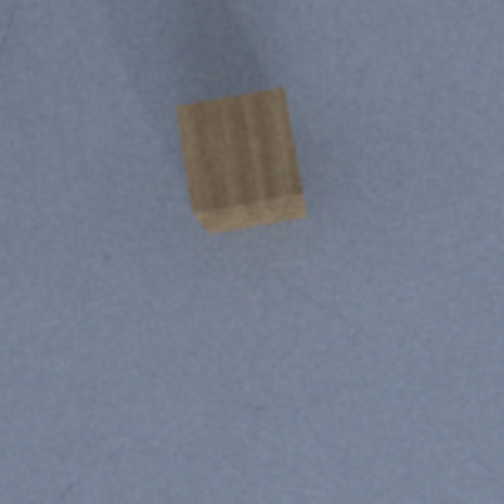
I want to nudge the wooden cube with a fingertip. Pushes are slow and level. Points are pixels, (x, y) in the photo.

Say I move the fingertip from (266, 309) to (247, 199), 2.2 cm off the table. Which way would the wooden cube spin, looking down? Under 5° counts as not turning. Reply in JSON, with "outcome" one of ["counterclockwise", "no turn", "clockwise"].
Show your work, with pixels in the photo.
In the photo, it goes mostly up.
The center of mass is at (244, 164). Projected to the push's height, it's at (242, 159).
The push's line passes through the center of mass.
Pushing up, through the center of mass, slides it with almost no turn.
Answer: {"outcome": "no turn"}
